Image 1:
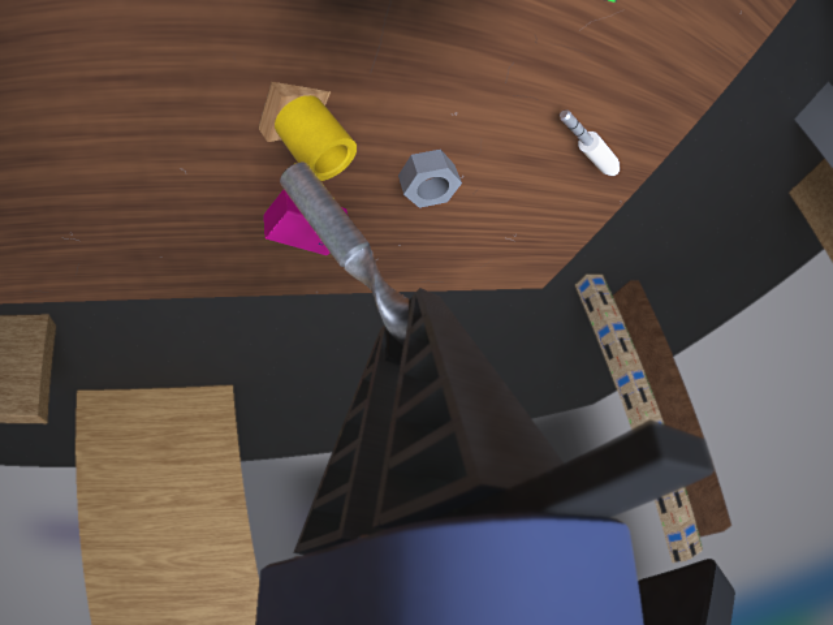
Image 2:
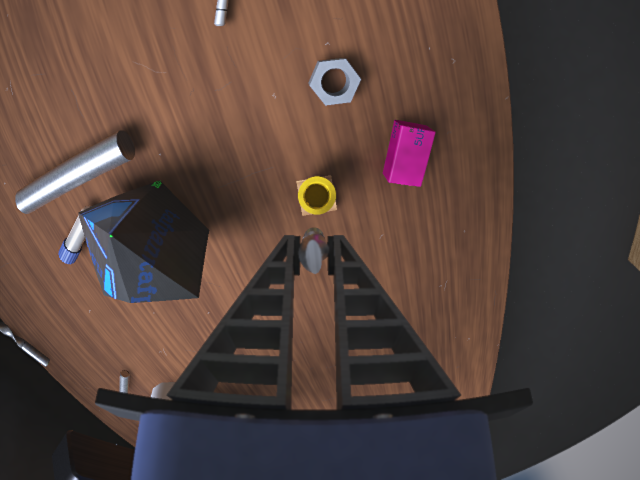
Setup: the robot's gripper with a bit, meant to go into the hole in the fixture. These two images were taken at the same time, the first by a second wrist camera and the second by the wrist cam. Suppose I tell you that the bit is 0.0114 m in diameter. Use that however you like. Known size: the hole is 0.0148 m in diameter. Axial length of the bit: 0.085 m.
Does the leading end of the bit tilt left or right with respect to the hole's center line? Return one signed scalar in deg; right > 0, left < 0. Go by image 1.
-1
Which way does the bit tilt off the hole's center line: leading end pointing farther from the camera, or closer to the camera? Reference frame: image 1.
closer
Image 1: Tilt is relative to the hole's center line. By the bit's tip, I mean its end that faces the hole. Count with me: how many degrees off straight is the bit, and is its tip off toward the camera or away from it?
2 degrees, toward the camera.
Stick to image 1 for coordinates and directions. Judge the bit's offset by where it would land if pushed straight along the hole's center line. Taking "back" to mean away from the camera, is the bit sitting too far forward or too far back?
too far forward
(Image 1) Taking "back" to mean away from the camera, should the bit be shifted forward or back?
back
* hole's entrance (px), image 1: [332, 160]
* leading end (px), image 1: [292, 172]
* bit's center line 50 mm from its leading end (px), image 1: [378, 286]
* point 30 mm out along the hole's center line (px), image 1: [375, 217]
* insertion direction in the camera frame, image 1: [-0.58, -0.79, 0.22]
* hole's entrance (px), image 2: [317, 195]
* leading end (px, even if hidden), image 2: [313, 237]
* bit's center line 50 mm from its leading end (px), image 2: [313, 246]
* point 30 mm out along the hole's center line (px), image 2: [317, 195]
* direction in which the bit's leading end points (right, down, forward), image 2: [0.00, -0.05, 1.00]
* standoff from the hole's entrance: 6.4 mm
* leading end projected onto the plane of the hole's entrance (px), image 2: [313, 236]
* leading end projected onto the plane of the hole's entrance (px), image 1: [284, 160]
